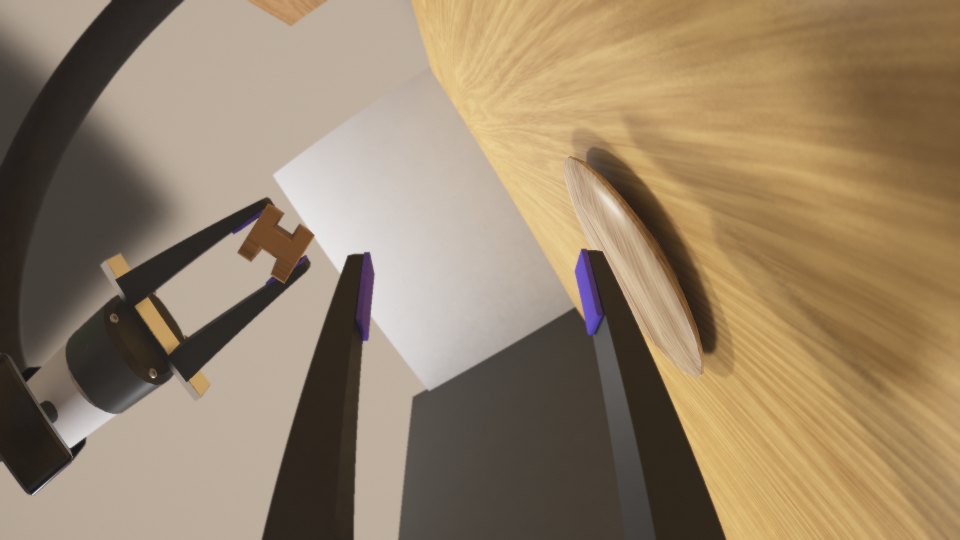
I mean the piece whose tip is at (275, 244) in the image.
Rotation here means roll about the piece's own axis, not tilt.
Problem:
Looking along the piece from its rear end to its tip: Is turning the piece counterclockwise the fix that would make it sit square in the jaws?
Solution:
yes
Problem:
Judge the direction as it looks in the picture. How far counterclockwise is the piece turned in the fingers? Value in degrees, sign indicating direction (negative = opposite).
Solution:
23.6
